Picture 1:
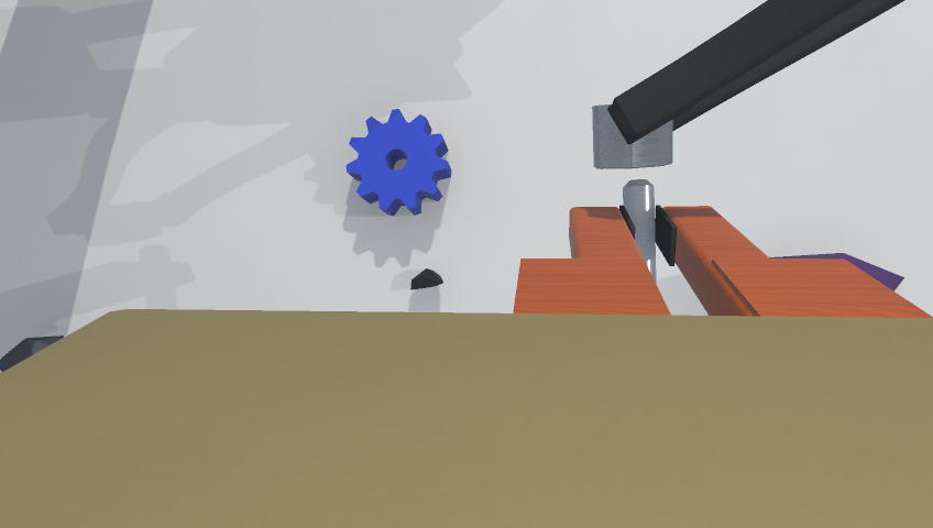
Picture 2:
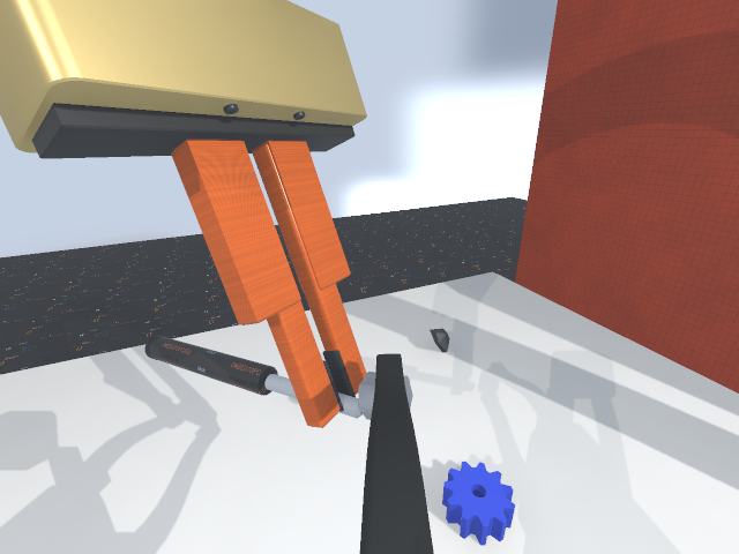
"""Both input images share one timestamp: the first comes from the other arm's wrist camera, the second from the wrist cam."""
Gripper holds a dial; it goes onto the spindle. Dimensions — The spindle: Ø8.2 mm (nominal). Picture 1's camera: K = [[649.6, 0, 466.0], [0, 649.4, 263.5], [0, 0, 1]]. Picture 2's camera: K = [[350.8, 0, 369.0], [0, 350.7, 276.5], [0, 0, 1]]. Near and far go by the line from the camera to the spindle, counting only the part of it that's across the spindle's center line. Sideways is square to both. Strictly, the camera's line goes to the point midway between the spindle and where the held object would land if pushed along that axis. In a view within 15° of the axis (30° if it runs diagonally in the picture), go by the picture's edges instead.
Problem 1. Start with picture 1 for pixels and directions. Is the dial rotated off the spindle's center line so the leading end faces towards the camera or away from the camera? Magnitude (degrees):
away, 10°
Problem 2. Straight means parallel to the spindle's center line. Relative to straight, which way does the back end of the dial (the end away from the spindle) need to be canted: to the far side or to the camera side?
Far side
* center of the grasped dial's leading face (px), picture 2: (369, 394)
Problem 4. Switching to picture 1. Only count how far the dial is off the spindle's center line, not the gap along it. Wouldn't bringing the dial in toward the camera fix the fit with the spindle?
No
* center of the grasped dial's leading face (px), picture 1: (632, 166)
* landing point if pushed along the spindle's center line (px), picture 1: (632, 178)
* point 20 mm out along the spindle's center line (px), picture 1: (636, 105)
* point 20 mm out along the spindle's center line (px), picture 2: (403, 422)
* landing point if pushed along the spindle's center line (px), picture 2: (363, 393)
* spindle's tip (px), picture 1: (638, 180)
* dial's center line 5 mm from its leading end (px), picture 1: (631, 146)
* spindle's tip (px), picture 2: (362, 409)
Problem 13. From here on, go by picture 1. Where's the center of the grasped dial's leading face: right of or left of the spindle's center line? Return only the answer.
left
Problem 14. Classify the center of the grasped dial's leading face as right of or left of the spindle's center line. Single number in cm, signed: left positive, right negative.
0.1
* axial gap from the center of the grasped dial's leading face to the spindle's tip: 0.3 cm
